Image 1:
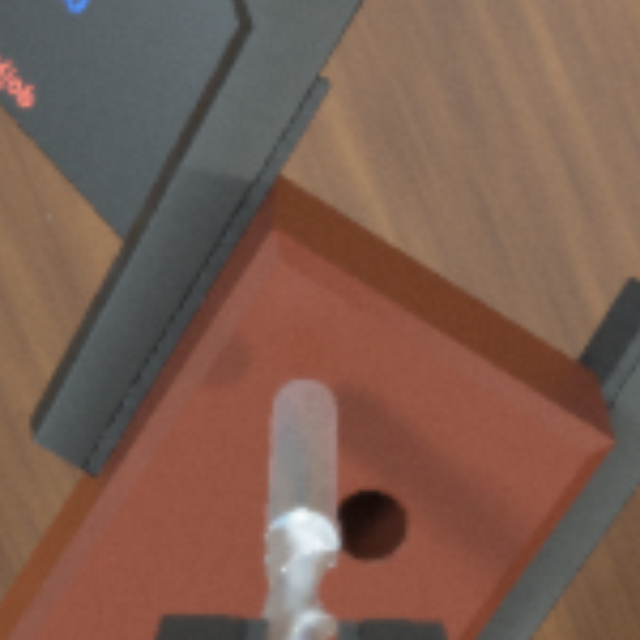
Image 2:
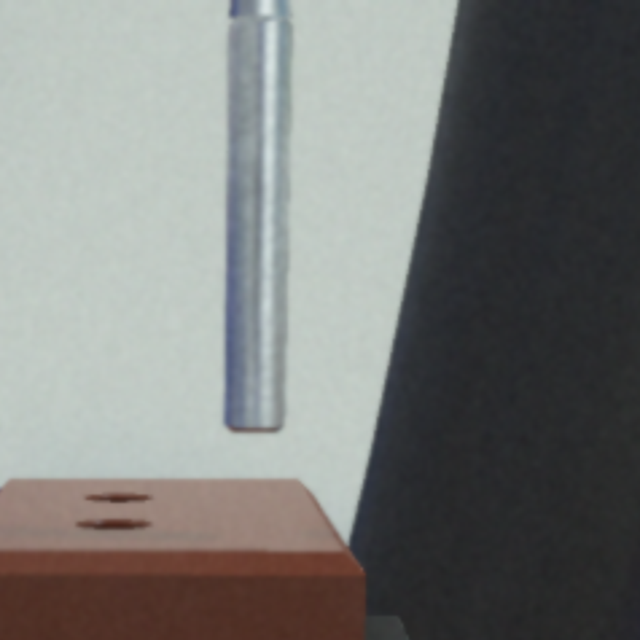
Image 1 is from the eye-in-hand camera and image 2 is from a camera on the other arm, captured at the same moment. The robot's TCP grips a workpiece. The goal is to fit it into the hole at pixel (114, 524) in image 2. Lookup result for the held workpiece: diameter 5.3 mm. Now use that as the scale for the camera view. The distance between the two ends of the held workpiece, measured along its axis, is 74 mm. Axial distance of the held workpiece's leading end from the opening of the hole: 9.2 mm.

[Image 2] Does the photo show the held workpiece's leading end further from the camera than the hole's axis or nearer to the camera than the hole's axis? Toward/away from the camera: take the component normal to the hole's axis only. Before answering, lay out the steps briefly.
Image 2: leading end at (254, 431), hole at (114, 524)
Image 1: leading end at (304, 407), hole at (369, 527)
Let g be the gap along the axis, d the offset away from image 2's camera, and s the offset to the right in image 2
s ≈ 12.4 mm
In image 2 it looks 7.9 mm out along the axis: 0.99 g + 0.13 d = 7.9
In image 1 it looks -10.1 mm out along the axis: 0.34 g + 0.76 d - 0.56 s = -10.1
Solving: g = 9.1 mm, d = -8.2 mm
So: Nearer
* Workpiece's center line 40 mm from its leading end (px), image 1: (301, 579)
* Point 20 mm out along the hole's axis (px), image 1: (373, 610)
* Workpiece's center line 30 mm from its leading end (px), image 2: (259, 62)
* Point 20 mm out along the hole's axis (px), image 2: (113, 300)
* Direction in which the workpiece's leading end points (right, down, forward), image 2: [0.00, 0.97, 0.24]
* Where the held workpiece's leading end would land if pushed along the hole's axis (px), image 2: (252, 538)
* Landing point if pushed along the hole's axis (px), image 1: (304, 375)
